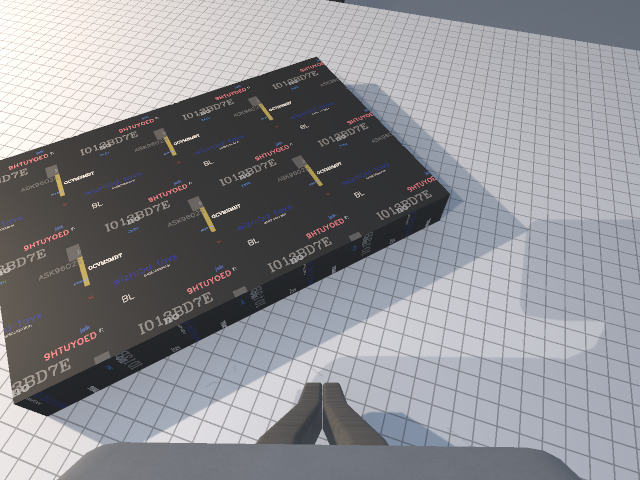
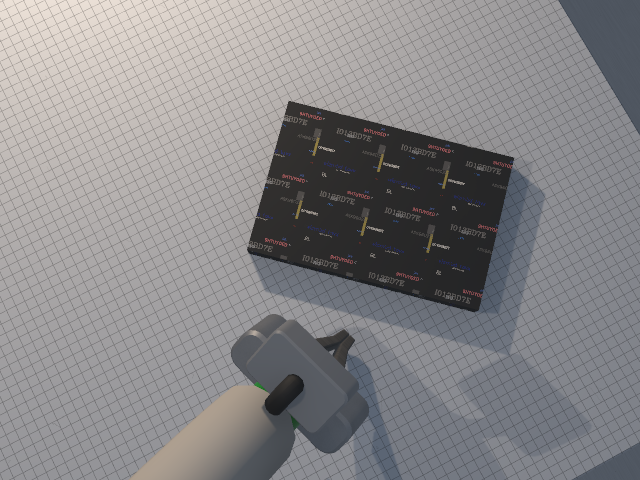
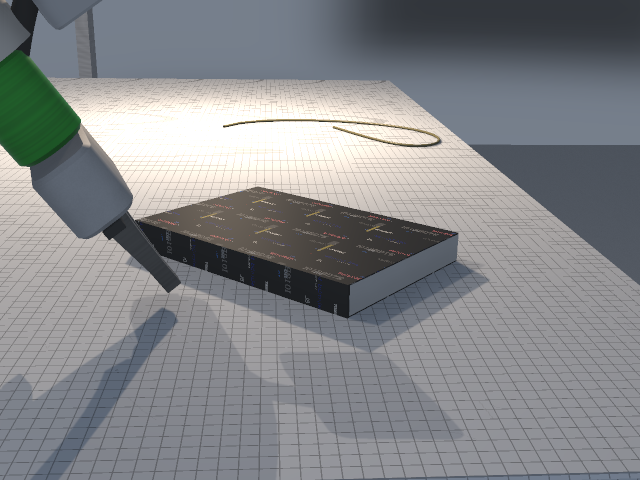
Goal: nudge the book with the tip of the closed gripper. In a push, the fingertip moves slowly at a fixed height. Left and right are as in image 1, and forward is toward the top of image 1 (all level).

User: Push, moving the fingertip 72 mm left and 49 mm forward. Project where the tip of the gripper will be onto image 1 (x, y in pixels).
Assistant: [166, 286]

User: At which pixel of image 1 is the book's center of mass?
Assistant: [214, 193]

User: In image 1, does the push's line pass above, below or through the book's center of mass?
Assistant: Below it

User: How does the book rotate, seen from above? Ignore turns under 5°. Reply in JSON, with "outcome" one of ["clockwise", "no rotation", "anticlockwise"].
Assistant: {"outcome": "clockwise"}
